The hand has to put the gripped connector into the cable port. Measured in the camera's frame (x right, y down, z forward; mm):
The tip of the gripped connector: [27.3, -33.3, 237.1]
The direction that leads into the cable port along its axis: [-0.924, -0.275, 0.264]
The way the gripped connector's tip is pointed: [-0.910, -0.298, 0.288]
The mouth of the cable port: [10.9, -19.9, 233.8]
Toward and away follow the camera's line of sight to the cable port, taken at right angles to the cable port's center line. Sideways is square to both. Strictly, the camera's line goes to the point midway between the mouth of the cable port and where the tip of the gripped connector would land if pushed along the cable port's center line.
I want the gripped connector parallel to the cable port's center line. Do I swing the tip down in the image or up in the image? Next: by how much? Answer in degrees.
down, 1°
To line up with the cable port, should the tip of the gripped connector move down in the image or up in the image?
down
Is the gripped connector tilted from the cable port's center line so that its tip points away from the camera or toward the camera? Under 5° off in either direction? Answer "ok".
ok
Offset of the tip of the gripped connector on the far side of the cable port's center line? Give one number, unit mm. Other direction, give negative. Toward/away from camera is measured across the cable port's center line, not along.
8.7
